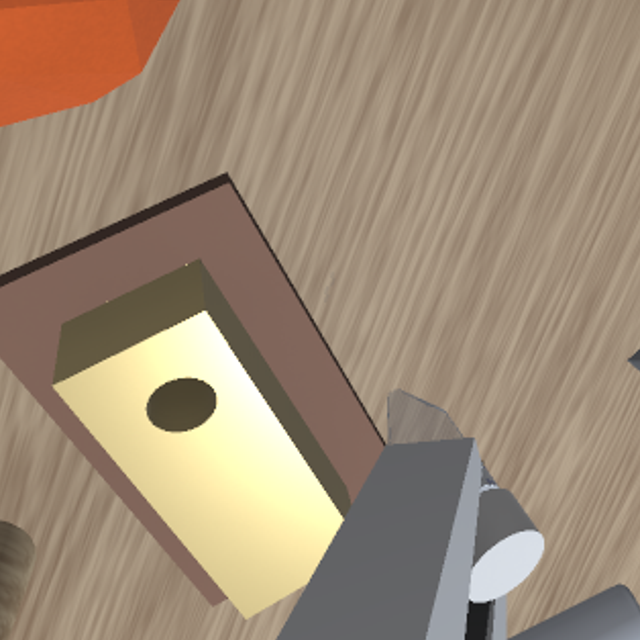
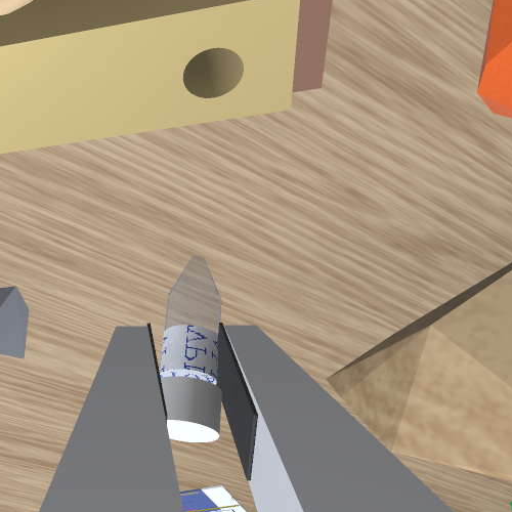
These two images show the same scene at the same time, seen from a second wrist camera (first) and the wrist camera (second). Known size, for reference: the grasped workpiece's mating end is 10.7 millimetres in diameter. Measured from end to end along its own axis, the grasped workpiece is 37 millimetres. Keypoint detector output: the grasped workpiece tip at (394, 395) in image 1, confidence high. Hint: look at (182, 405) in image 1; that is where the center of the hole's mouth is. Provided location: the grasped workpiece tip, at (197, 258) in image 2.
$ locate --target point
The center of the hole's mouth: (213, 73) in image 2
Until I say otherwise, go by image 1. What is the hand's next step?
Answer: Swing the grasped workpiece's rear end 10° to the left and 9° nearer to the camera, pivoting on its tip. Shift the grasped workpiece 33.4 mm to the left and 2.8 mm further from the camera. Then slide it straight in.
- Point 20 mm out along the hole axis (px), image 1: (186, 482)
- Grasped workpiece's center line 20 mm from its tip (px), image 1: (449, 479)
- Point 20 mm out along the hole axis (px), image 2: (229, 143)
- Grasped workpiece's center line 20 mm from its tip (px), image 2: (190, 345)
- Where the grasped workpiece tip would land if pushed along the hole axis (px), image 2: (188, 198)
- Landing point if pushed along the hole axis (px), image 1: (372, 338)
